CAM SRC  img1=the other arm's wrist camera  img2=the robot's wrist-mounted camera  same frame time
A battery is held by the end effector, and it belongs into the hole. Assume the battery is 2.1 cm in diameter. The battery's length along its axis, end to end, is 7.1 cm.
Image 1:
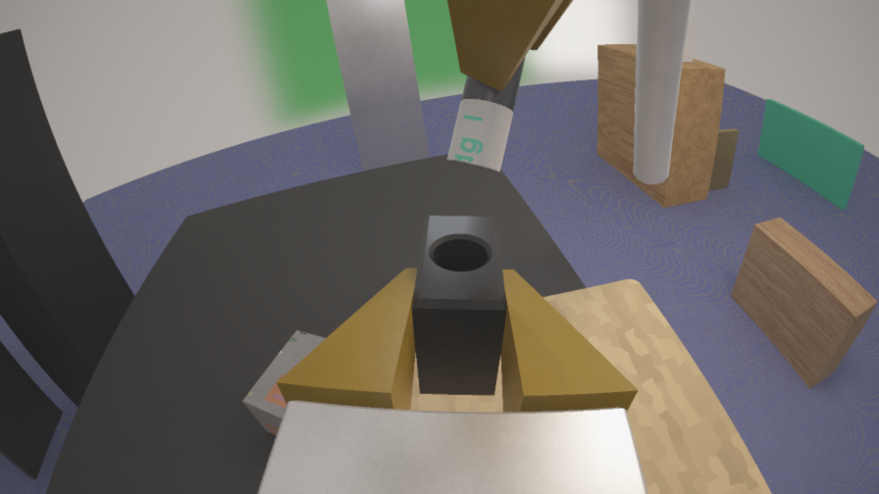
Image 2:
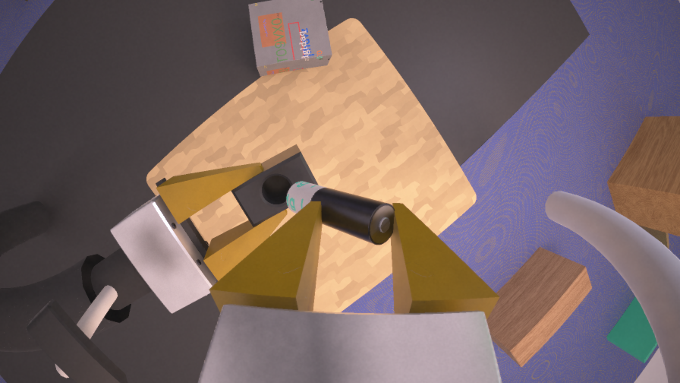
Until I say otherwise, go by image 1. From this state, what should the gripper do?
Tilt the battery's rear end 11.9 degrees to the left and 28.6 degrees nearer to the camera, pivoting on its tip. Move the battery 4 mm to the left and 15 mm nearer to the camera. Then slide it straight in.
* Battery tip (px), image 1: (473, 166)
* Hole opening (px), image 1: (460, 251)
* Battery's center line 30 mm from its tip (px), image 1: (490, 93)
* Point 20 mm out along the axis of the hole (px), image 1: (461, 208)
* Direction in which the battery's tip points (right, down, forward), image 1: [-0.22, 0.96, 0.16]
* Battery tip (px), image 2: (299, 197)
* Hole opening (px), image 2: (276, 190)
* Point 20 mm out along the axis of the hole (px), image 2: (276, 198)
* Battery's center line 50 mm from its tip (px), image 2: (354, 215)
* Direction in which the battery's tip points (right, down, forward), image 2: [-0.67, -0.19, 0.72]
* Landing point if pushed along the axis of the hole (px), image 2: (297, 186)
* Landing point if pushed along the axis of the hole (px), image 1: (471, 231)
